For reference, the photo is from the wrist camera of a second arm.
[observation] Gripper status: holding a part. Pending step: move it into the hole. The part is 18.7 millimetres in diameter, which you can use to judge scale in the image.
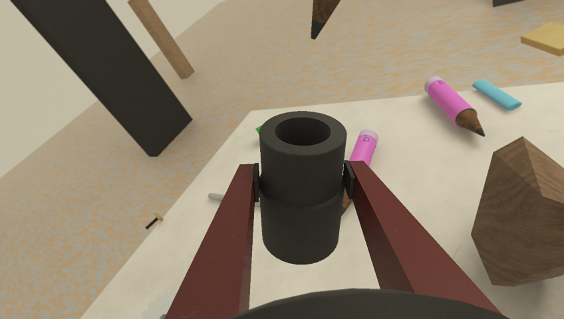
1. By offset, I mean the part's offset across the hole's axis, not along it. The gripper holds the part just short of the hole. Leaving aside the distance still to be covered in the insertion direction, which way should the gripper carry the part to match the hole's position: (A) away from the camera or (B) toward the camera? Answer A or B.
B

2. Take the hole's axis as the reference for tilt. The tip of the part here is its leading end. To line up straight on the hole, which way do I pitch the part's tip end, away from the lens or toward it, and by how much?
Toward the lens, 7.5°

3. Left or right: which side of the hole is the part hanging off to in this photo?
right

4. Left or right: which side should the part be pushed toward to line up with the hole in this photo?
left

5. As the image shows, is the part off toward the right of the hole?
Yes

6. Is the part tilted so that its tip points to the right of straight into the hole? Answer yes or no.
no

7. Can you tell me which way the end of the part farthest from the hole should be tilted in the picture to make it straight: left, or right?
Left

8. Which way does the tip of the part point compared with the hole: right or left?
Left
